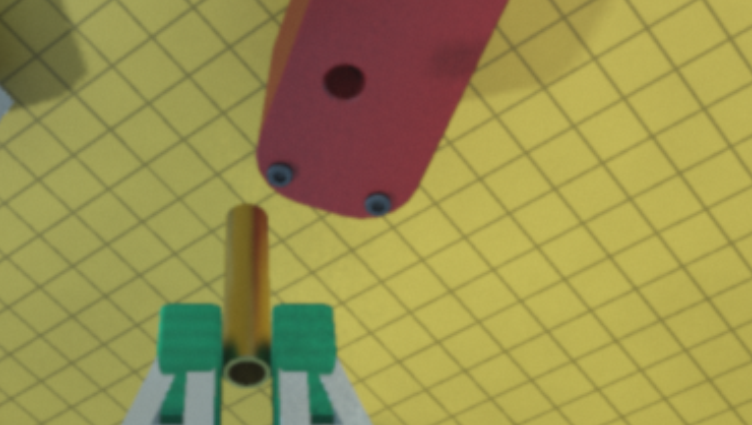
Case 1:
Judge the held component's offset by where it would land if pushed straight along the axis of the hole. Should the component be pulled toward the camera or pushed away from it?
pulled
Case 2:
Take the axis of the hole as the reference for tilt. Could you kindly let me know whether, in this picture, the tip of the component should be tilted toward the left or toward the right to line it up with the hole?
The tip should be tilted toward the right.
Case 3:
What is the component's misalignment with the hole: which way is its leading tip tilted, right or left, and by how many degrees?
Left, 6 degrees
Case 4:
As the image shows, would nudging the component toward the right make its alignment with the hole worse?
No
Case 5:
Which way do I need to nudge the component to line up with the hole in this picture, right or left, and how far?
Right, 13 mm
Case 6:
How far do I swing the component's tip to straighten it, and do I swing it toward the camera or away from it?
4°, away from the camera
